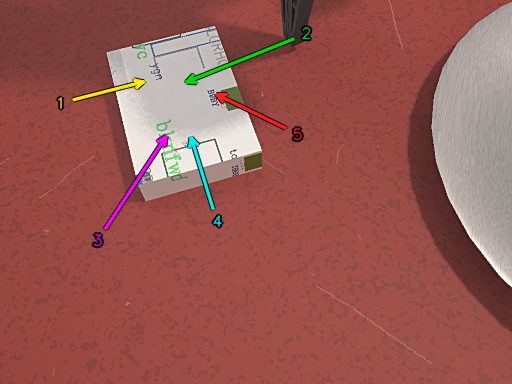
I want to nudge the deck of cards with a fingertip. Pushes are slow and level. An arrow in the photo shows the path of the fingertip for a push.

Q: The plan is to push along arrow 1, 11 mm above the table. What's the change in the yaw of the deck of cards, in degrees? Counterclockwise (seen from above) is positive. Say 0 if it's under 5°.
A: -14

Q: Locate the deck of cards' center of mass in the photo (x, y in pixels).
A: [182, 108]
